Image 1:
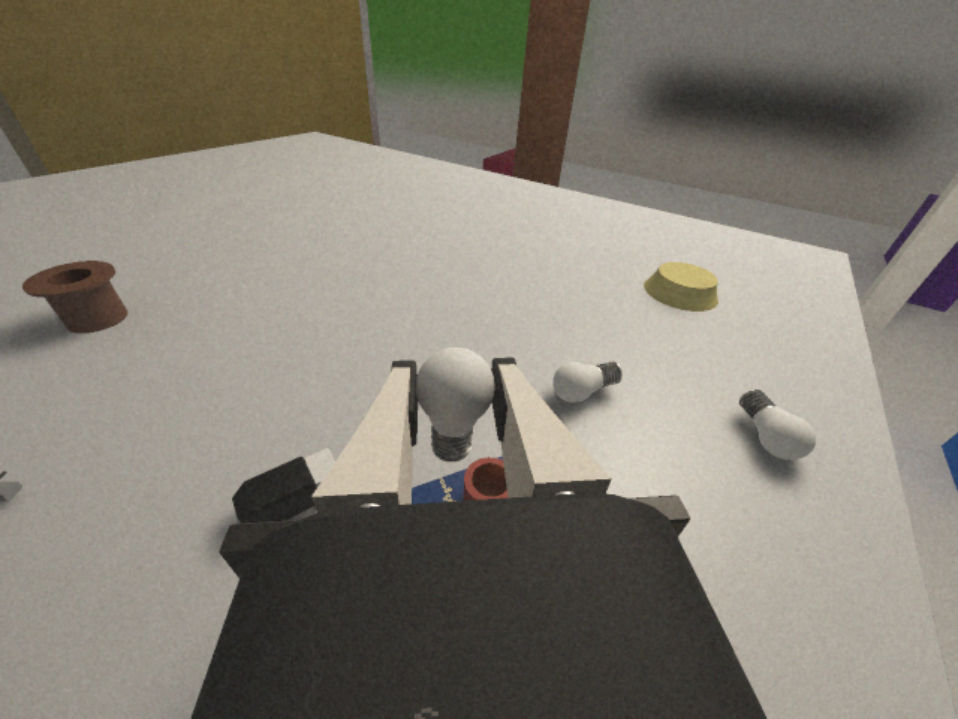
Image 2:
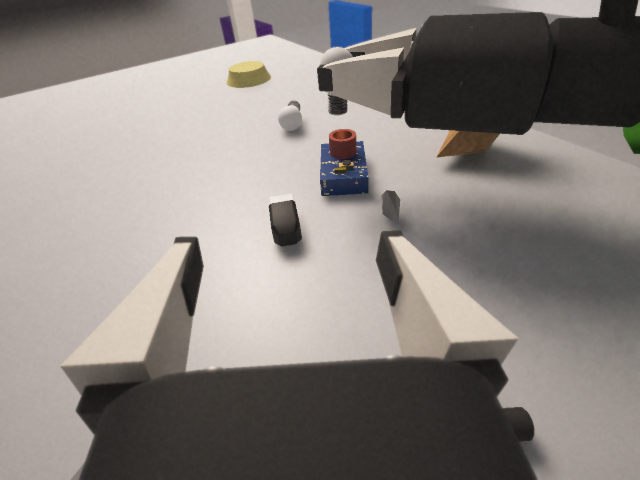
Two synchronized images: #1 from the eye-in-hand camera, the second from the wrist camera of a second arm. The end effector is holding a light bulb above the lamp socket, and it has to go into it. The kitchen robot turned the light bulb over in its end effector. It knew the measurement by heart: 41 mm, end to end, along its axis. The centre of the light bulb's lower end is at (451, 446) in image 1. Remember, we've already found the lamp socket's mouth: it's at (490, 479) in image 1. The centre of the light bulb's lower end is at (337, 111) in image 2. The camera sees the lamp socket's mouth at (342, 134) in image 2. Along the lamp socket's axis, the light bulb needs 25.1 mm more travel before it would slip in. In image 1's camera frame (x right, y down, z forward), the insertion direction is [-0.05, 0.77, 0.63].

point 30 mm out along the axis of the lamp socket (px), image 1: (497, 428)
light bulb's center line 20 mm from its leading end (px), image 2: (337, 82)
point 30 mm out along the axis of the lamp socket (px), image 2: (340, 95)
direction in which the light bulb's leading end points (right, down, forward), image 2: [0.06, 0.77, 0.64]
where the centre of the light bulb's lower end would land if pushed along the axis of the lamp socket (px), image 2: (339, 144)
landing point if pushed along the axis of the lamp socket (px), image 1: (450, 487)
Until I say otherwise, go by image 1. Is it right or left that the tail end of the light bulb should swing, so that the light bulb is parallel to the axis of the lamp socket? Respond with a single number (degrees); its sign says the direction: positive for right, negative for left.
-2
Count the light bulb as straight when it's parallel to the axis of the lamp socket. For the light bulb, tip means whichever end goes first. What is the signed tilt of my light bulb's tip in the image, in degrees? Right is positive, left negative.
-2°
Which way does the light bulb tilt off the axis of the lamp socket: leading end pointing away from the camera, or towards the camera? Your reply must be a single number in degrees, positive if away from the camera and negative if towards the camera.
1
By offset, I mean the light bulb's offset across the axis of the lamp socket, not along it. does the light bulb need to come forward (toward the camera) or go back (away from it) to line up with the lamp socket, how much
back, 5.1 mm
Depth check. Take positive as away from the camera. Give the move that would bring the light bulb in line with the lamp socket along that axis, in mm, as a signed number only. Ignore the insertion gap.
+5.1
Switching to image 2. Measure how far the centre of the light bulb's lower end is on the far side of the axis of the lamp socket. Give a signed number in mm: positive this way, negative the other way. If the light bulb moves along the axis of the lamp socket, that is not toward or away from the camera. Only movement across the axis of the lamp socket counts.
-16.0
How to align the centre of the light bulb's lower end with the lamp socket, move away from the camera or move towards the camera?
away
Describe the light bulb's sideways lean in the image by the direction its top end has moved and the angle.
Right, 2°
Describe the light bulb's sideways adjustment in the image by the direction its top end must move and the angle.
Left, 2°
